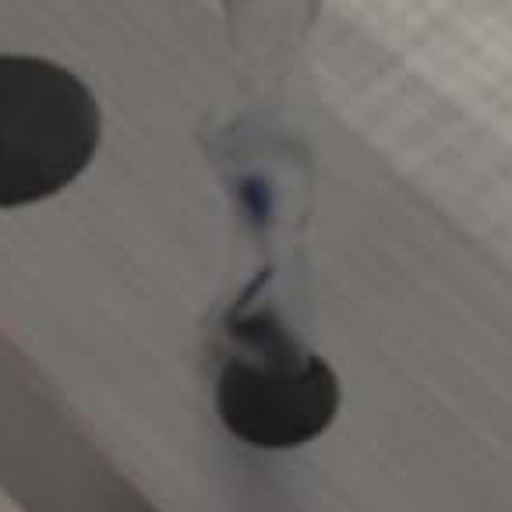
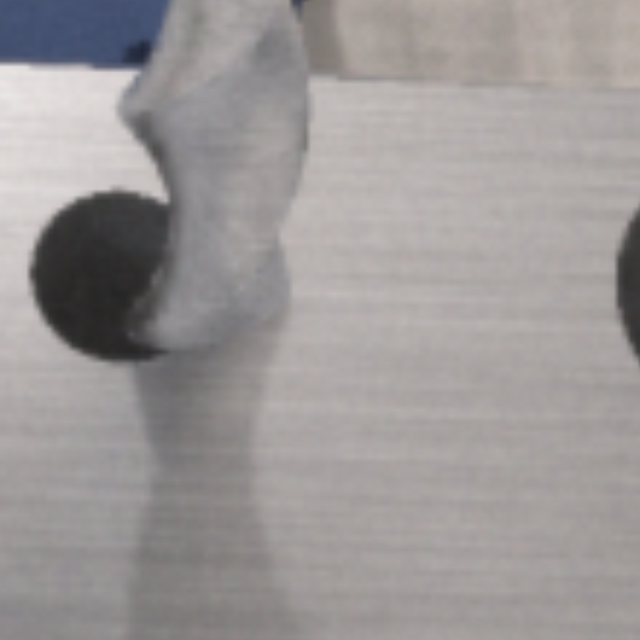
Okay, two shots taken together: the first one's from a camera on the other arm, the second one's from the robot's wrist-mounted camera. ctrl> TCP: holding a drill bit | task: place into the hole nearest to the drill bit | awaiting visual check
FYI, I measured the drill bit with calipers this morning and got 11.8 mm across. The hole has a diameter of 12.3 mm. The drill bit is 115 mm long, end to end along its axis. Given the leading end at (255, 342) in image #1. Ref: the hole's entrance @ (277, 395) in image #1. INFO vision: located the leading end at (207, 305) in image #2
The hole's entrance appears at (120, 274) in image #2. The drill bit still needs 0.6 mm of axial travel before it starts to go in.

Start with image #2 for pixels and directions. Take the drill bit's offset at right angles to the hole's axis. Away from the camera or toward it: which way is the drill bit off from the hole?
toward
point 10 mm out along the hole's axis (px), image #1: (274, 337)
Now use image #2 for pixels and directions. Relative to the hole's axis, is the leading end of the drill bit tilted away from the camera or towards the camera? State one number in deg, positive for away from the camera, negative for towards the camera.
0
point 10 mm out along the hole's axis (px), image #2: (131, 209)
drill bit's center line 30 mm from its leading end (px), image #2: (213, 81)
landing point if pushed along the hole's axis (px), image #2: (207, 309)
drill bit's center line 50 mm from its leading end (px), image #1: (257, 38)
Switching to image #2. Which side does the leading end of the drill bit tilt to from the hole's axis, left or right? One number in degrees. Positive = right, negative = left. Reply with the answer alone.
5
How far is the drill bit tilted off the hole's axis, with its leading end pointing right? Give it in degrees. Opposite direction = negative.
5
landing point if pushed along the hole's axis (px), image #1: (255, 345)
